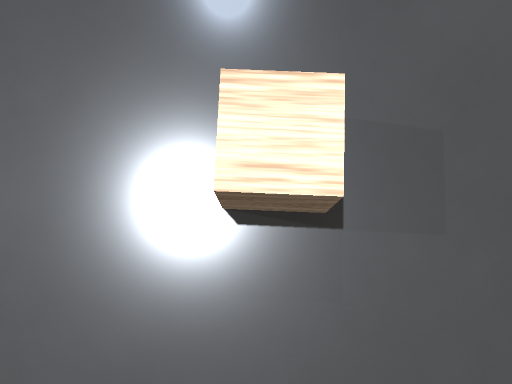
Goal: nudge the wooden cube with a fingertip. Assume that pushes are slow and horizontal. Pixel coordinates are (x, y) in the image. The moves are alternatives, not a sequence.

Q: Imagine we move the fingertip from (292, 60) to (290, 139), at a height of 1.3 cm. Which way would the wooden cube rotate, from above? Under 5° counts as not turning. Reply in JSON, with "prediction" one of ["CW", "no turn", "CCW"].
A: {"prediction": "CW"}

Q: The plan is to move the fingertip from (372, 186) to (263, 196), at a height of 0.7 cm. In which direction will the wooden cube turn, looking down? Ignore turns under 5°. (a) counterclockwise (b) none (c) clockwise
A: c

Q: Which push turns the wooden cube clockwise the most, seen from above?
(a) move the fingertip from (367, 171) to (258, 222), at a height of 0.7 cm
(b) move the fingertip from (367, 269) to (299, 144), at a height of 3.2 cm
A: (a)
